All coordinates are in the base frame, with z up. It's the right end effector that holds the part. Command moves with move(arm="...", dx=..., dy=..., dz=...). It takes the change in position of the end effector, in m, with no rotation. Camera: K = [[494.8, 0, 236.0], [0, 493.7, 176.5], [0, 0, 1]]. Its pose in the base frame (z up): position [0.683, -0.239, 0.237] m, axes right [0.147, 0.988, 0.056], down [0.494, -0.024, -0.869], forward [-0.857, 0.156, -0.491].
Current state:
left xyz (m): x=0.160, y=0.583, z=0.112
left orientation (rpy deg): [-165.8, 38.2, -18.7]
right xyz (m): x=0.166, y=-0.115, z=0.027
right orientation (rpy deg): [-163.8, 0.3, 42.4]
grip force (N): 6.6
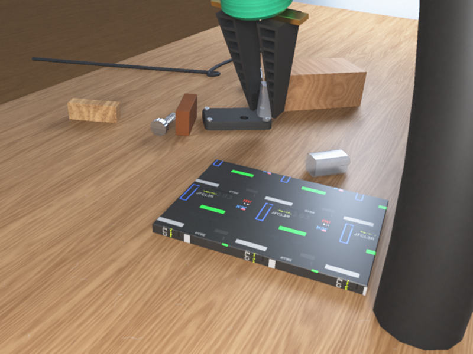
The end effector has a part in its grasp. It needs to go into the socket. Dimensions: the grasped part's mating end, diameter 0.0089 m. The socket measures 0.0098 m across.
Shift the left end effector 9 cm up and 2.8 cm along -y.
move(arm="left", dx=0.000, dy=-0.028, dz=0.090)
